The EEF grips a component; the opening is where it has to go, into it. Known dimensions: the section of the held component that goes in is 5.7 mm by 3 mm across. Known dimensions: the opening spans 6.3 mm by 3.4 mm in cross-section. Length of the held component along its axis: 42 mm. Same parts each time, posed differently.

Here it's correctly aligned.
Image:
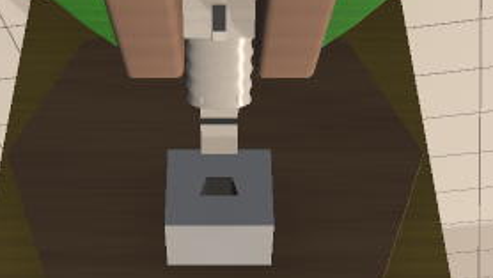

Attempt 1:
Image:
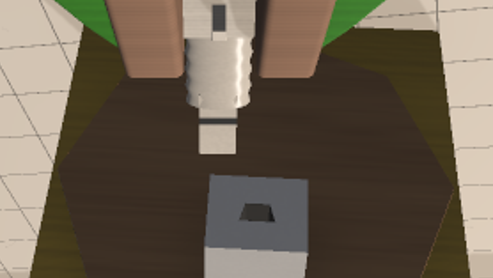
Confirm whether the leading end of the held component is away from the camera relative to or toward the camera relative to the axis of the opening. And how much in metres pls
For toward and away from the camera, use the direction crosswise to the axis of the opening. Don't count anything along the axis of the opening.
toward, 0.002 m
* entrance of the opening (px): [257, 212]

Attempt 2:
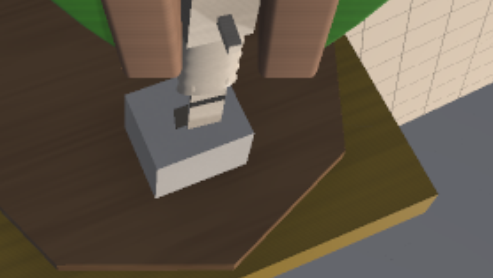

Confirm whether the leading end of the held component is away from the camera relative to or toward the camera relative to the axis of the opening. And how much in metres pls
toward, 0.004 m
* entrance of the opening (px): [189, 114]

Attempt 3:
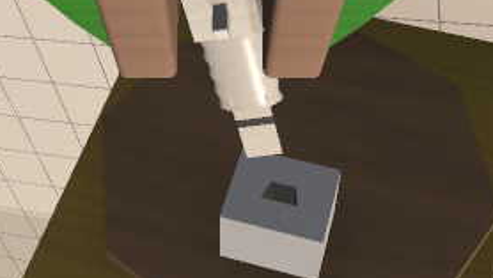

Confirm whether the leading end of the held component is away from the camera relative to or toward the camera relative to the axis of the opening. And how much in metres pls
toward, 0.002 m
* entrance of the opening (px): [281, 193]

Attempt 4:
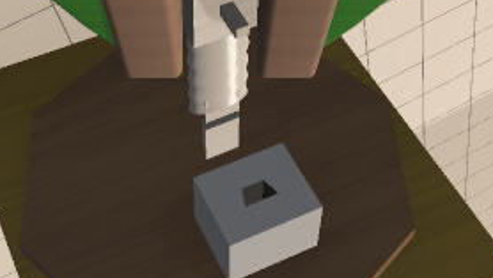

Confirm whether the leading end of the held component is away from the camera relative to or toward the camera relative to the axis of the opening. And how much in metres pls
toward, 0.003 m
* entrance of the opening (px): [257, 192]

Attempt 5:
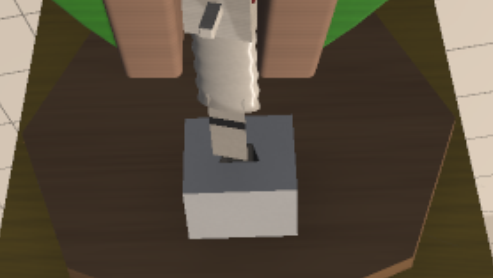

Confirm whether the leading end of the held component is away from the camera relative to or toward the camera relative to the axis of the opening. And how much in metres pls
toward, 0.001 m
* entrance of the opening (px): [239, 153]

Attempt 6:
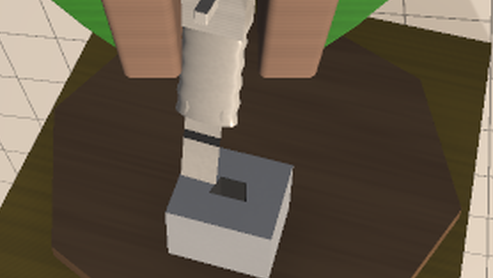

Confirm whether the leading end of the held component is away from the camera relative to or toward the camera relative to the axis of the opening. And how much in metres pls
toward, 0.004 m
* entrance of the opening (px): [230, 188]

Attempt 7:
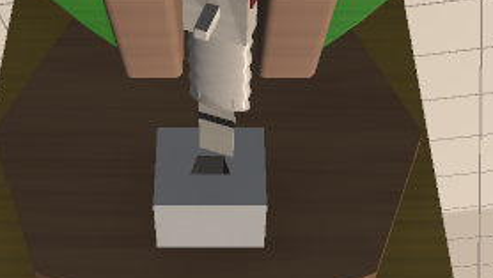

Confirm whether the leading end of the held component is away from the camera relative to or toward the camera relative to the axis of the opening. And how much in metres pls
away, 0.001 m
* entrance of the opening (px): [210, 165]
